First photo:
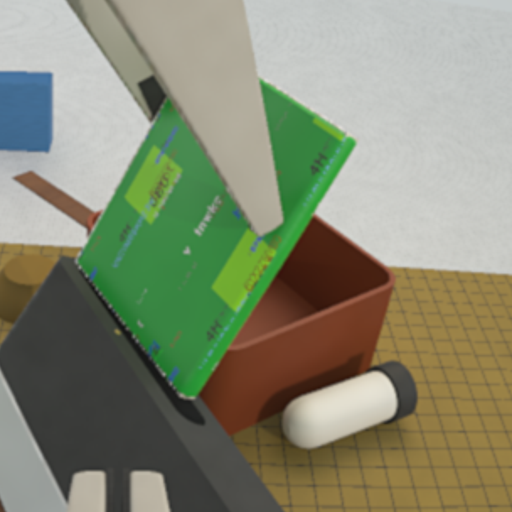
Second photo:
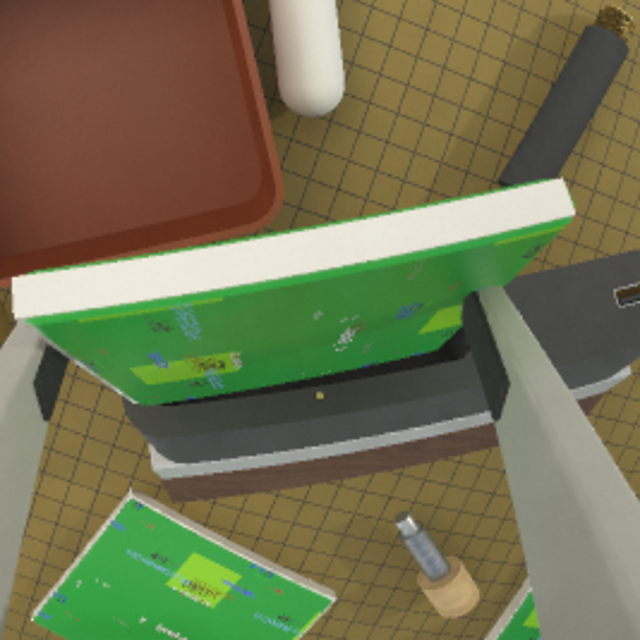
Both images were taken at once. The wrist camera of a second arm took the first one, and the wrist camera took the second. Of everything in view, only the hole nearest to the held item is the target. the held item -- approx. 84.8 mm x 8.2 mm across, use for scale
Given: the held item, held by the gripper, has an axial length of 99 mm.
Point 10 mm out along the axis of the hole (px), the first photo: [153, 318]

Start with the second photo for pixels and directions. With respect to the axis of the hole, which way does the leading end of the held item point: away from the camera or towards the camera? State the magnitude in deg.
Away, 6°
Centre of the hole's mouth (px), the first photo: [137, 339]
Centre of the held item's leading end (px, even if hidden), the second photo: [289, 367]

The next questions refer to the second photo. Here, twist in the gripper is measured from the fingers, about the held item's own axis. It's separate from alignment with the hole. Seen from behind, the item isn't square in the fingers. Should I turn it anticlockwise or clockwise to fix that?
clockwise

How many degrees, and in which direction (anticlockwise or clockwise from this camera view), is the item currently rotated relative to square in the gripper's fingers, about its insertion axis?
11°, anticlockwise

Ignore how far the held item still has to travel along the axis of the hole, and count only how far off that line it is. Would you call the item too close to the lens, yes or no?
Yes

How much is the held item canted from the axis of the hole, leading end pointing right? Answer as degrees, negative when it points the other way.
-1
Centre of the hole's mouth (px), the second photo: [313, 362]
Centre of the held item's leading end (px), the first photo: [129, 324]

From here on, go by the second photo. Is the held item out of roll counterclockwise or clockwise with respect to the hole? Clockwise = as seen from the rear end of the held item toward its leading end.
Counterclockwise
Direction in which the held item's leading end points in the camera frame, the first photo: [-0.48, 0.82, 0.32]
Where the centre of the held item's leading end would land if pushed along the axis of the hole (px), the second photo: [289, 369]
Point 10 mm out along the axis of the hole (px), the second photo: [315, 351]
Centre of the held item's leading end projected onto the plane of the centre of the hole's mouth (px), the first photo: [127, 327]

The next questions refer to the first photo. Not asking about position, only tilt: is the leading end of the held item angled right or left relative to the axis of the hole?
Right

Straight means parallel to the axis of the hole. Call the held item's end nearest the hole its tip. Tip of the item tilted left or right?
Right
